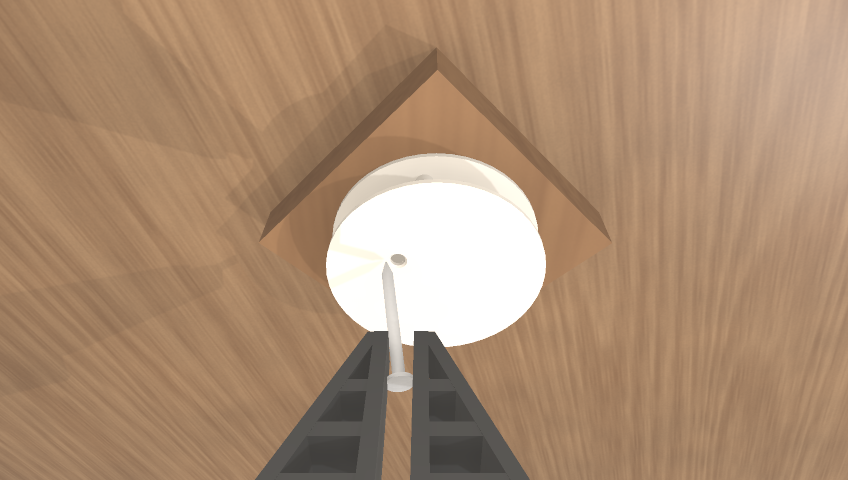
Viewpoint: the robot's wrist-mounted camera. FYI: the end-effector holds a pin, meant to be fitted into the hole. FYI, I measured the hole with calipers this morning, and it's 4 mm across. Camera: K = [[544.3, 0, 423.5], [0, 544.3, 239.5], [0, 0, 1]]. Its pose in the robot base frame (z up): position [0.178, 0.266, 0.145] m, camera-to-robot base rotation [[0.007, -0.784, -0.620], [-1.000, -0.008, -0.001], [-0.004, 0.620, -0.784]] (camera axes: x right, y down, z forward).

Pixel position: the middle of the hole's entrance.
(397, 261)
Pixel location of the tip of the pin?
(385, 262)
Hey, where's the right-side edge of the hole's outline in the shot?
(405, 261)
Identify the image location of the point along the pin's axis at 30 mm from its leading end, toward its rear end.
(396, 357)
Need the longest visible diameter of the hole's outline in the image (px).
15 px
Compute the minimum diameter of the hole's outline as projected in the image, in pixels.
11 px
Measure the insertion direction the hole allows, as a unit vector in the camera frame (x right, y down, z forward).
[0.00, -0.62, 0.78]
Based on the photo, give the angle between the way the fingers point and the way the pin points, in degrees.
15 degrees
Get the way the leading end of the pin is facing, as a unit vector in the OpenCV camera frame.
[-0.13, -0.69, 0.71]
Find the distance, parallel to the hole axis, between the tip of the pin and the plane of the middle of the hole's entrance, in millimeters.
0.9 mm
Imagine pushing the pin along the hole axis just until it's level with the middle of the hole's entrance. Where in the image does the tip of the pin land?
(386, 259)
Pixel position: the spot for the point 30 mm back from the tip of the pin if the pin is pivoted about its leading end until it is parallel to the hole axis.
(378, 350)
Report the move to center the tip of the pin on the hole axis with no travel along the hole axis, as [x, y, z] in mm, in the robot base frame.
[-0.4, -3.1, 0.0]
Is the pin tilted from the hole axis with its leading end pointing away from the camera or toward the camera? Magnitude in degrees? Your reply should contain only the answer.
Toward, 5 degrees
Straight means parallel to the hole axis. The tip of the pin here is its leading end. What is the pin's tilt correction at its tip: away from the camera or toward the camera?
The tip needs 5° away from the camera.
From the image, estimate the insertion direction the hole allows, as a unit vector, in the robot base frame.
[0.00, 0.00, -1.00]
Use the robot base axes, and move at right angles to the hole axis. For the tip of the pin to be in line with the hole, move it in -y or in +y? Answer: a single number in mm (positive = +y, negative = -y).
-3.1
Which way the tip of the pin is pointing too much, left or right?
It points too much to the left.
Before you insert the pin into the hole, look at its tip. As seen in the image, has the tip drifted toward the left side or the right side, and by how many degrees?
The left side, 8 degrees
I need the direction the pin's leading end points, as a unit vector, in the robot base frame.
[0.10, 0.14, -0.99]
